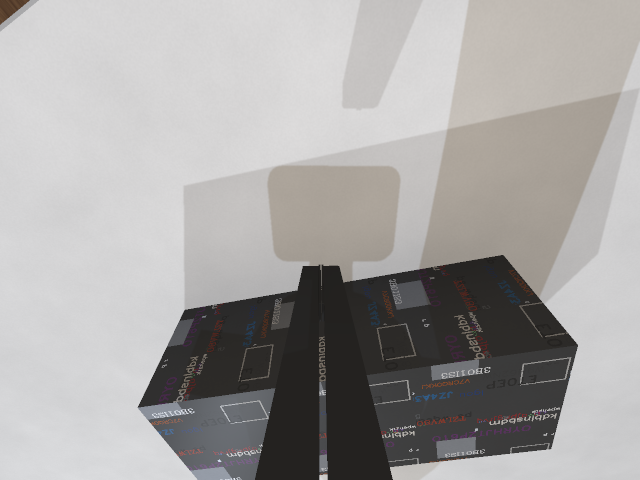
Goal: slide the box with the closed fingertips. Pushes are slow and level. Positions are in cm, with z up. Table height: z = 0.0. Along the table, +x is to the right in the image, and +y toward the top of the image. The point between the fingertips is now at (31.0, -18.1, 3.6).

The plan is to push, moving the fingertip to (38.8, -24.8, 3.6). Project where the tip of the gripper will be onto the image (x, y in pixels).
(499, 395)

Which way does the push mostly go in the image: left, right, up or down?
right

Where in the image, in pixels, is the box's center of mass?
(351, 373)

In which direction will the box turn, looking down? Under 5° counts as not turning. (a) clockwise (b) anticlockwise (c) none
a

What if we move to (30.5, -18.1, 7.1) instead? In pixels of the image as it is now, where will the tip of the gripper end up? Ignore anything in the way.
(301, 360)

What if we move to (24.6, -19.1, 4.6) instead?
(119, 317)

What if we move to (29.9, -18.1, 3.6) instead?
(287, 272)

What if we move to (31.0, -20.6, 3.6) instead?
(320, 328)

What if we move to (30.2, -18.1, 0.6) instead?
(299, 227)
